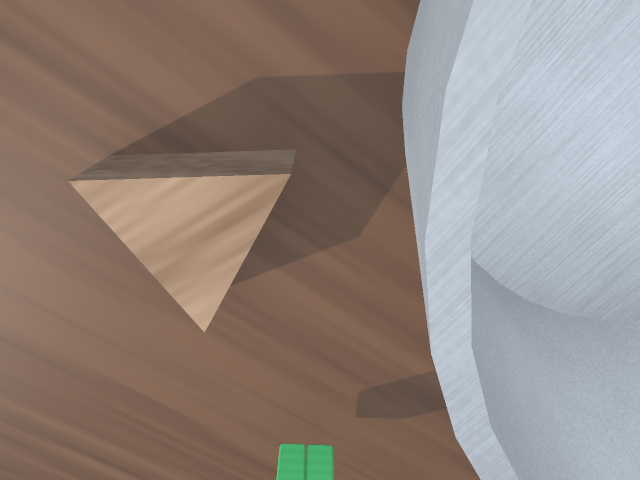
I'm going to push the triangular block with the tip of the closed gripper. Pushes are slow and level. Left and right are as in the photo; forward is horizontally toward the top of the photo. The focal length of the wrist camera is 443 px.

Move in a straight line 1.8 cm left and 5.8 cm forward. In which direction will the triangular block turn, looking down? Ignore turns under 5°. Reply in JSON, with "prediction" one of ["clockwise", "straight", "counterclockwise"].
{"prediction": "clockwise"}

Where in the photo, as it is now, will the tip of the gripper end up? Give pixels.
(216, 261)

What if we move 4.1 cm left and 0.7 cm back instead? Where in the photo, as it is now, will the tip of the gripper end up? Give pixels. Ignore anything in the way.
(153, 473)

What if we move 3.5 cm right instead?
(440, 457)

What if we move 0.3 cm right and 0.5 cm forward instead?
(319, 442)
